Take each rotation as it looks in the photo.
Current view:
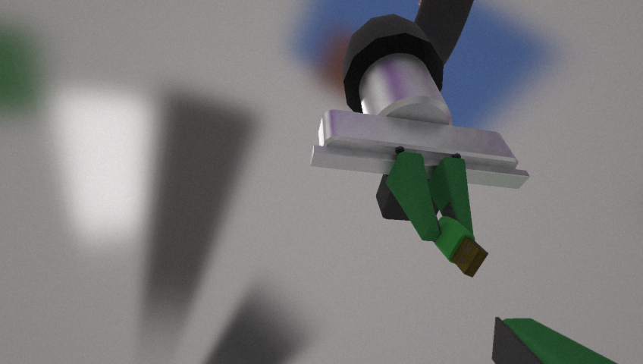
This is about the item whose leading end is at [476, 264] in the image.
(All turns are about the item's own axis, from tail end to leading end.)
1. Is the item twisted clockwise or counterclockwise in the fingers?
Clockwise
